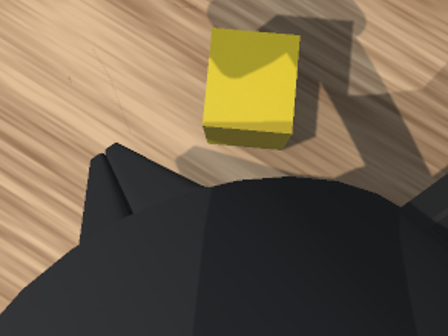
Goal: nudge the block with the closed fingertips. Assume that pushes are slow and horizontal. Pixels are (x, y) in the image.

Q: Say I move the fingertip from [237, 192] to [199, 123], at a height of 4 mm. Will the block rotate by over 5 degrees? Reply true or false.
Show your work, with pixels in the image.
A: In the image, it goes mostly up.
The center of mass is at [250, 94]. Projected to the push's height, it's at [249, 102].
The push's line passes left of the center of mass.
Pushing up, left of the center of mass, turns it clockwise.
Answer: true
